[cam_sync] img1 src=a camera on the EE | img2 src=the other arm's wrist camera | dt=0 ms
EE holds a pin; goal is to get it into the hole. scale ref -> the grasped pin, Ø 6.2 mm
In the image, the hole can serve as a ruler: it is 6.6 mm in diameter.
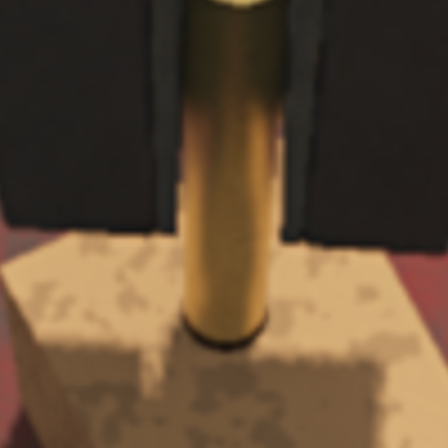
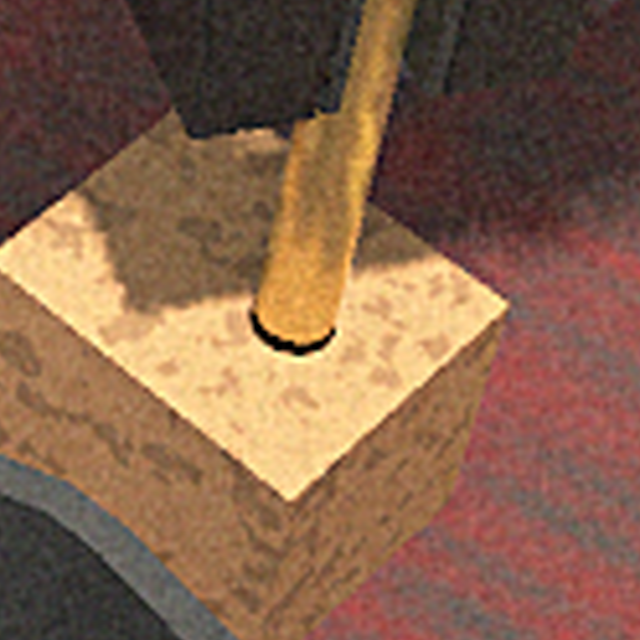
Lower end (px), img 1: (225, 300)
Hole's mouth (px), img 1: (224, 311)
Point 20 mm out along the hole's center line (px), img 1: (229, 188)
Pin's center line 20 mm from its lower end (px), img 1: (230, 174)
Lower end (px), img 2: (296, 309)
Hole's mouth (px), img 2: (292, 320)
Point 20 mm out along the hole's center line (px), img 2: (332, 152)
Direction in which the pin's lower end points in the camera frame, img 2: [-0.01, 0.71, 0.70]
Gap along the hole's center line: 1.6 mm
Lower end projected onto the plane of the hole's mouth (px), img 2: (293, 321)
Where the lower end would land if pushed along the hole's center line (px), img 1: (224, 309)
